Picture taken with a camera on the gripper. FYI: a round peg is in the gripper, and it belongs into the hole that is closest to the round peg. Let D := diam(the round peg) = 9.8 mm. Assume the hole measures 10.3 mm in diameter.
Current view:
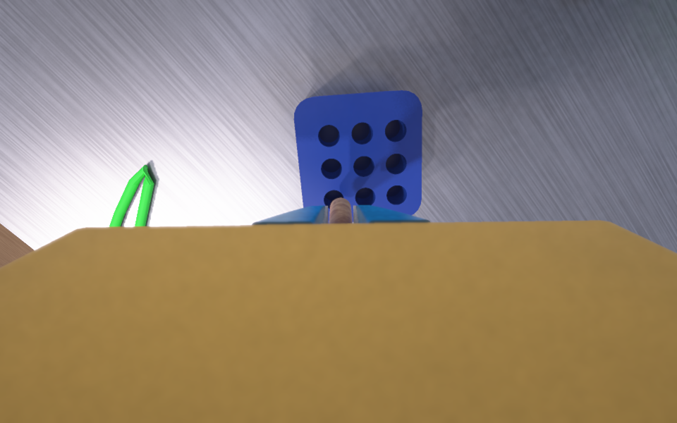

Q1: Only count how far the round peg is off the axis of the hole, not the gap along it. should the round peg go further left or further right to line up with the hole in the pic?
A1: further left
